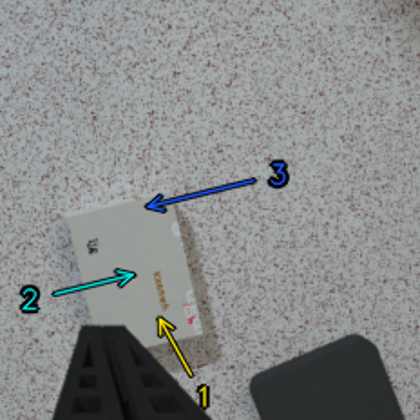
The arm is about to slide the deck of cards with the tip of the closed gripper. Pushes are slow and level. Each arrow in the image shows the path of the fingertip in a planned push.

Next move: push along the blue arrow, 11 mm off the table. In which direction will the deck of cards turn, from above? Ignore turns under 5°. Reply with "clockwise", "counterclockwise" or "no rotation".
counterclockwise

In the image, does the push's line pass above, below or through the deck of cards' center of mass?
Above it

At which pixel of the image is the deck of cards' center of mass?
(133, 272)

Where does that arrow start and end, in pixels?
From (254, 180) to (148, 206)
